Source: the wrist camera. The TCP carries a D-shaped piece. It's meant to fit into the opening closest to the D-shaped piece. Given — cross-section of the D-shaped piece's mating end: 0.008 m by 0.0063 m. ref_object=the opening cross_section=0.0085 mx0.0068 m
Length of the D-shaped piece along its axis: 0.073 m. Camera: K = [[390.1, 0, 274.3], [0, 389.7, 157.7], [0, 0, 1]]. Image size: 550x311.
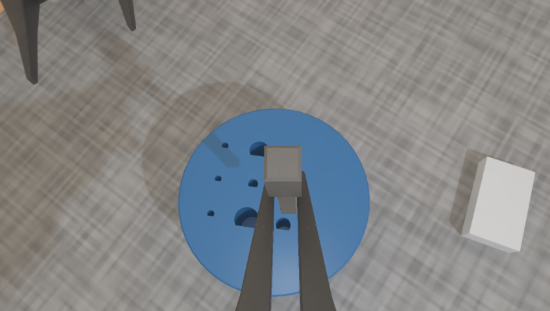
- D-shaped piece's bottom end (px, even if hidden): (289, 209)
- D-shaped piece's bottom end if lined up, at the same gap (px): (281, 211)

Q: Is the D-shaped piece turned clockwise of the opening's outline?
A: No.
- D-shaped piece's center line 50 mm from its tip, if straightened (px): (288, 182)

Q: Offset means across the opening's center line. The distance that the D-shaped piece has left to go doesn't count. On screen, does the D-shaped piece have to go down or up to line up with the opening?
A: Down

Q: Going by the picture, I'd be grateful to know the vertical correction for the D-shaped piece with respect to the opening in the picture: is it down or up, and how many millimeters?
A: Down, 1.2 mm

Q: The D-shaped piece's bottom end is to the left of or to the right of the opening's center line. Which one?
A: right

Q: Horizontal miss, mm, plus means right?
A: 3.5 mm
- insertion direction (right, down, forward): [0.04, 0.31, 0.95]

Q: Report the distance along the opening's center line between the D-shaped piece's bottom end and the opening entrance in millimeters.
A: Can't tell exactly when looking along the axis: about 34 to 58 mm. A look from the side would help.

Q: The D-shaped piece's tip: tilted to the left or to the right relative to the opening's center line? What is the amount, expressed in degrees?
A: right, 1°

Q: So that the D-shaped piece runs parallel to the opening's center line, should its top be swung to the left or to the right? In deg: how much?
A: right, 1°
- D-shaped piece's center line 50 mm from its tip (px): (285, 182)
